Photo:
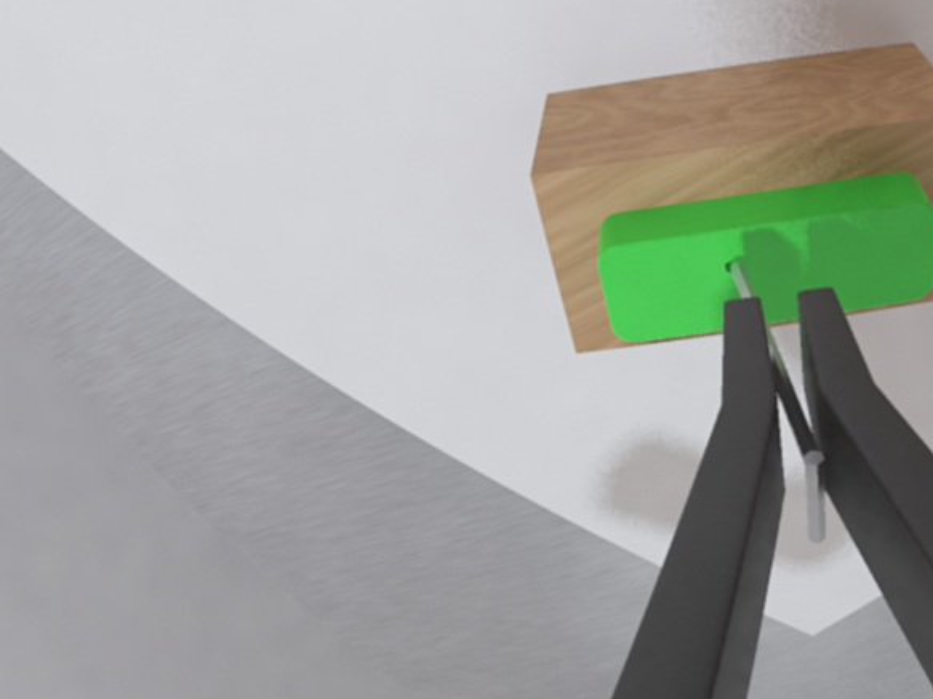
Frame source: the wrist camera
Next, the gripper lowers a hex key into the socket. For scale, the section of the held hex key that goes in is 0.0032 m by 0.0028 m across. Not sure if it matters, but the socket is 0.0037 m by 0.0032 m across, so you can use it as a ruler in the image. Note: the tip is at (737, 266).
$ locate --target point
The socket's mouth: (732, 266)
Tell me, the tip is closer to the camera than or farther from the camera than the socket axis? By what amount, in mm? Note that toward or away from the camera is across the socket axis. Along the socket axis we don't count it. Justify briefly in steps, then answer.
Tip at (737, 266), socket at (732, 266)
Gap along the axis ≈ 3.0 mm
Pushed straight in, it lands at (735, 258)
Its miss has a component of 7.1 px closer to the camera
Scale that way ≈ 3.9 px/mm
Offset = 7.1 / 3.9 = 1.8 mm
Final answer: 1.8 mm closer
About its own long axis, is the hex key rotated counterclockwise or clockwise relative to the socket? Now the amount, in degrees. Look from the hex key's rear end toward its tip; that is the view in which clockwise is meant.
Hard to tell from this view: probably between 20 degrees clockwise and 10 degrees counterclockwise. I'd look again from closer, or from another side.
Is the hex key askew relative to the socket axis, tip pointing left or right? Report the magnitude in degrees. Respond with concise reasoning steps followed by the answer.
Tip at (737, 266)
50 mm back along its center line: (804, 437)
If it were straight, that would be at (769, 441)
The difference has a component of 34.8 px right
At about 6.19 px/mm, that's 34.8 / 6.19 = 5.6 mm
Its rear end leans asin(5.6 / 50) = 6° that way, so its tip points left
Final answer: 6 degrees left
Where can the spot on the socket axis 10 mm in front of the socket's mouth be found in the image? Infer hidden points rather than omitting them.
(738, 294)
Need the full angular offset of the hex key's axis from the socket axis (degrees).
7
